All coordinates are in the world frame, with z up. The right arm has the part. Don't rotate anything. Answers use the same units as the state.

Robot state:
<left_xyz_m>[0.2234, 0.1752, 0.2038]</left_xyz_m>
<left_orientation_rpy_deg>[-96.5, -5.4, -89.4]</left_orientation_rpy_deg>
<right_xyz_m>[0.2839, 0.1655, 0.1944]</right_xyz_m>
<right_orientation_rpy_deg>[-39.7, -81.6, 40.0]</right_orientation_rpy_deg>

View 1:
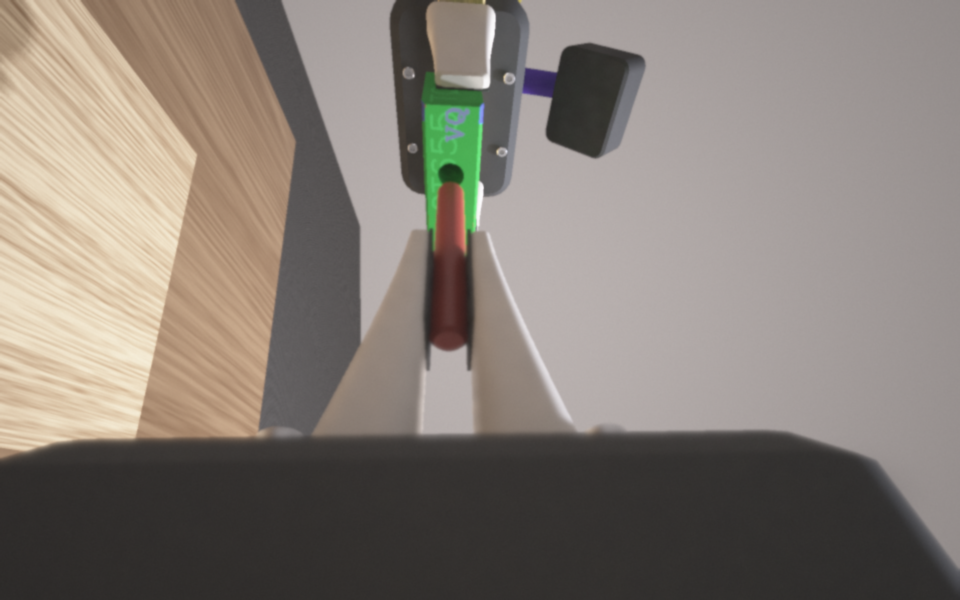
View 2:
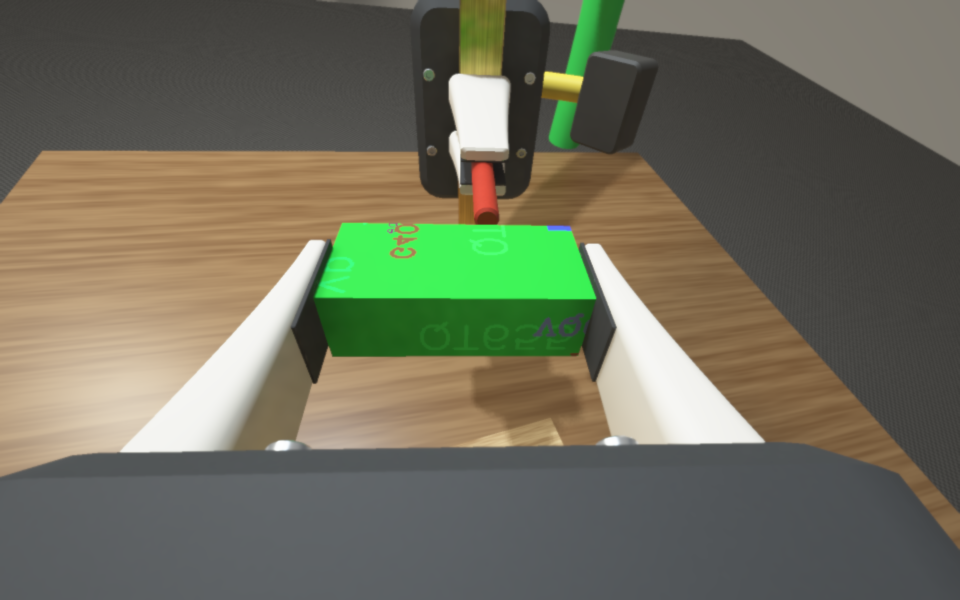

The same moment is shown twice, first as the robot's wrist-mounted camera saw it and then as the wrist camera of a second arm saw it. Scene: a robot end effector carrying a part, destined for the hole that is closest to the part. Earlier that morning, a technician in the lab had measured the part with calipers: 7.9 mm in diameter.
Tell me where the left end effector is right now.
[0.2234, 0.1752, 0.2038]
